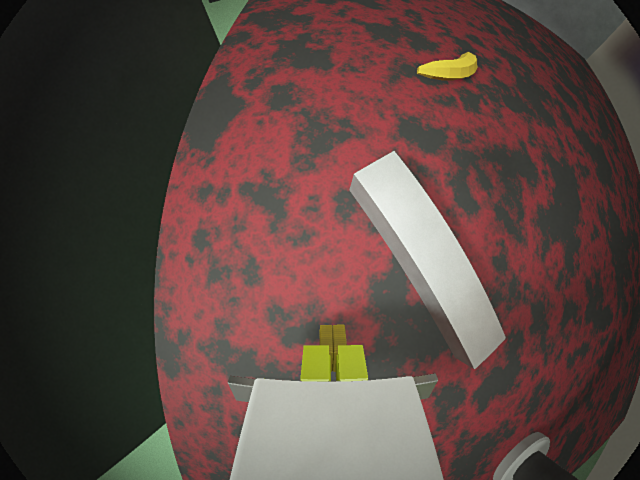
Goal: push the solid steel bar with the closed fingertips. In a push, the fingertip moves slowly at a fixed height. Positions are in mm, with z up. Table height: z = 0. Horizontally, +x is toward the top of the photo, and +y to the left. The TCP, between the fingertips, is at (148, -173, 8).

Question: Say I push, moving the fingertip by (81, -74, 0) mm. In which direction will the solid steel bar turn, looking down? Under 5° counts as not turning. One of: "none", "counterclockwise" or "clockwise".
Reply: clockwise
